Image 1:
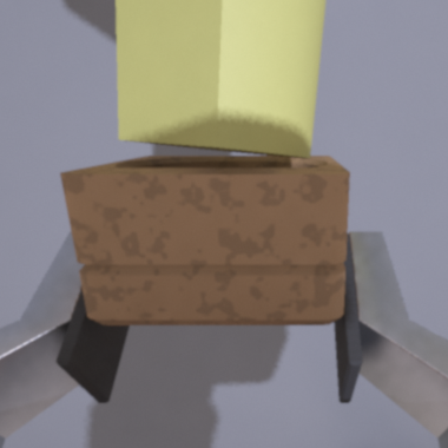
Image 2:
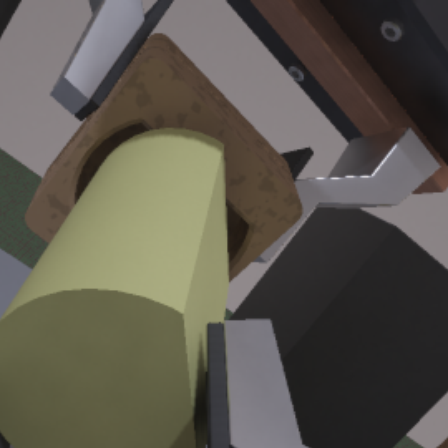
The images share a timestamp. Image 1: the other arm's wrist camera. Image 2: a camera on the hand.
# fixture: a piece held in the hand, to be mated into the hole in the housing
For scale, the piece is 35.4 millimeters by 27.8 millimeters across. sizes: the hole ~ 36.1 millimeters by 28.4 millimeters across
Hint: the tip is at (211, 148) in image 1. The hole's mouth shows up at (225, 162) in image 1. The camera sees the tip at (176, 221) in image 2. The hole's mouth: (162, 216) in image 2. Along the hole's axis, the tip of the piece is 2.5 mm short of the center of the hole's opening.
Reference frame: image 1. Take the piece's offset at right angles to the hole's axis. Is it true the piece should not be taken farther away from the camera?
No

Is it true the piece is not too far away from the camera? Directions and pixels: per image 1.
Yes

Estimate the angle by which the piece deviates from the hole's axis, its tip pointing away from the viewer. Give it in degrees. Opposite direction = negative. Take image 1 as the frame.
-4

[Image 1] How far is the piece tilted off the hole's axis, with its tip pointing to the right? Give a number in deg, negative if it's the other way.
-6
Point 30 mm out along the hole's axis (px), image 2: (156, 294)
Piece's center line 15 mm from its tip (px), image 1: (215, 56)
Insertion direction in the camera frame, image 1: [0.00, 0.94, 0.35]

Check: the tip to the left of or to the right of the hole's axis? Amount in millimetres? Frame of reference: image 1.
2.3 mm left

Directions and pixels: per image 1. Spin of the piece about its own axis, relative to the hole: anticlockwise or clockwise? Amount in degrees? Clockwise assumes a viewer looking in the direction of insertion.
42° clockwise
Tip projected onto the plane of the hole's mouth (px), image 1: (212, 163)
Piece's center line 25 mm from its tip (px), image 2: (155, 285)
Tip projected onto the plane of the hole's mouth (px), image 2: (176, 216)
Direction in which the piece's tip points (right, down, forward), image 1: [-0.09, 0.96, 0.27]

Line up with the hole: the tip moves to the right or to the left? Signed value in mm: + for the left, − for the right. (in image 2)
2.7

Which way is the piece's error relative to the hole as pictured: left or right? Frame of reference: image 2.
Right
